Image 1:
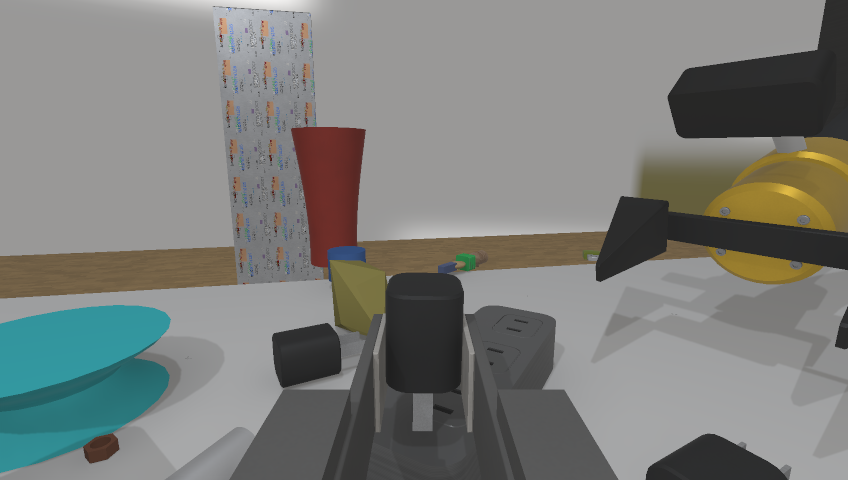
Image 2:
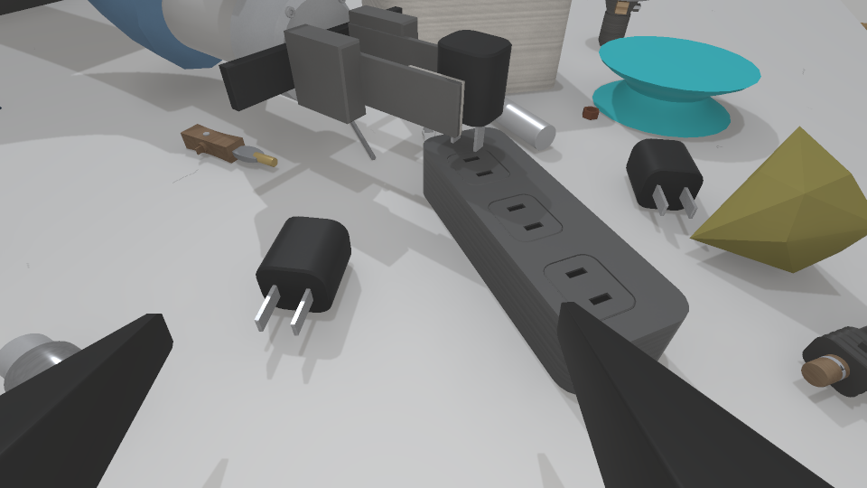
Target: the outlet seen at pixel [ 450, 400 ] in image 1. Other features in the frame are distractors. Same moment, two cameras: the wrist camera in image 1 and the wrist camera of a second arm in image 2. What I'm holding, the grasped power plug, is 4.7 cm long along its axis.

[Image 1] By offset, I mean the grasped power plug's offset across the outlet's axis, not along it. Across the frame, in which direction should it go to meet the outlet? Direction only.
right
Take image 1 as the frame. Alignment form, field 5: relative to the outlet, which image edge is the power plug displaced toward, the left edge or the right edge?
Left edge
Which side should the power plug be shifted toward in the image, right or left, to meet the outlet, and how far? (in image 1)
Right, 9.9 mm
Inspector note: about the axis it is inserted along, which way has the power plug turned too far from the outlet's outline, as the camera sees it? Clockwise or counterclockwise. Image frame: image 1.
counterclockwise
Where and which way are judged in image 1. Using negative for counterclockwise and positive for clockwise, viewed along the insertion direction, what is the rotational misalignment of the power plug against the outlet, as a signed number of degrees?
-30°
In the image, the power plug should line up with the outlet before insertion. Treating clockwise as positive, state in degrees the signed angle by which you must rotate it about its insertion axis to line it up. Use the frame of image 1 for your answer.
+30°
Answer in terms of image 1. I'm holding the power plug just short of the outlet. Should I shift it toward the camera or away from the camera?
I should shift it away from the camera.
